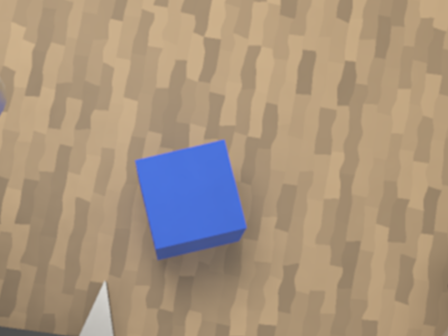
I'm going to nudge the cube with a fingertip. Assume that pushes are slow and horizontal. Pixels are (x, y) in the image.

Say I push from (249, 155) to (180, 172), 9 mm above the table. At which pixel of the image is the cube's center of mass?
(189, 202)

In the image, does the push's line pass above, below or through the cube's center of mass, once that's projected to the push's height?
Above it

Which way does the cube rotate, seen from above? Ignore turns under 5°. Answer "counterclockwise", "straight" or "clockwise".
counterclockwise
